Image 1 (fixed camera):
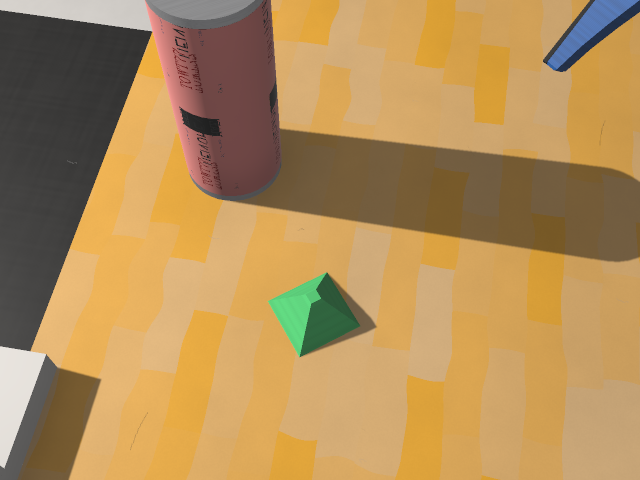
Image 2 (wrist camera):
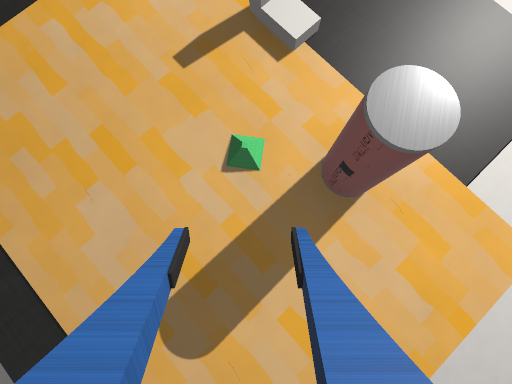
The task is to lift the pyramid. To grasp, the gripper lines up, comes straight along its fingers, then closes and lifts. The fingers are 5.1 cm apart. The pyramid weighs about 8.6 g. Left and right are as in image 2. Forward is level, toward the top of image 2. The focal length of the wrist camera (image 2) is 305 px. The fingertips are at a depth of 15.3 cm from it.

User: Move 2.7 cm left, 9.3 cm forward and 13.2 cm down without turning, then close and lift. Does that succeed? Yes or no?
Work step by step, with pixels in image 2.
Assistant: Open fingertips: (196, 149) and (248, 149)
Their height above the table: 0.9 cm
Way in: a finger hits the pyramid at (248, 150).
Answer: No

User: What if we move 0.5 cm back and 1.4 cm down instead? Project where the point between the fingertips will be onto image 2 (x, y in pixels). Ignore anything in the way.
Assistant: (241, 244)

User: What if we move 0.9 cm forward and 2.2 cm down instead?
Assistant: (242, 221)

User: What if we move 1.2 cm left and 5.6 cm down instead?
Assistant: (227, 240)

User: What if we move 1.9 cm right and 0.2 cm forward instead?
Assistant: (277, 228)
